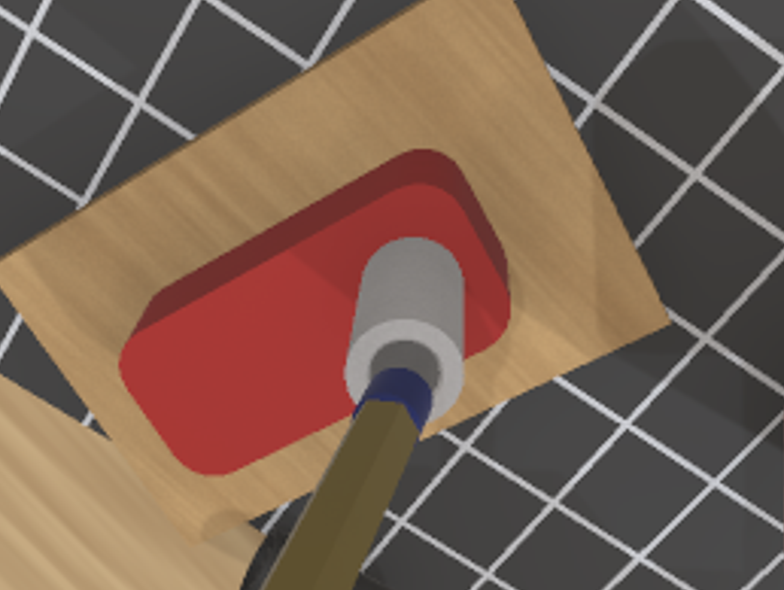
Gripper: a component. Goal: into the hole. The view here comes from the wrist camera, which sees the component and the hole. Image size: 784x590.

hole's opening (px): (404, 374)
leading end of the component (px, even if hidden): (400, 395)
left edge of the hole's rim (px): (368, 371)
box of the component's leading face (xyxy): [374, 371, 427, 420]
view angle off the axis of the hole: 24.9 degrees
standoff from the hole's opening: 0.0090 m
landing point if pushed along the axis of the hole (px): (403, 369)

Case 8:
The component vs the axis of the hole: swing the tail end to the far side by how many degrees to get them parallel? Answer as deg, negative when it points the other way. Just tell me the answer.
0.3

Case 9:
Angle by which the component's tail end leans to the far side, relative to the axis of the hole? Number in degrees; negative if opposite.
-0.3

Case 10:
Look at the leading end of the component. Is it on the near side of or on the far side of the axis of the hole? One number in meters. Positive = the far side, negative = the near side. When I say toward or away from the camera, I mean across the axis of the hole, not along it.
-0.0008
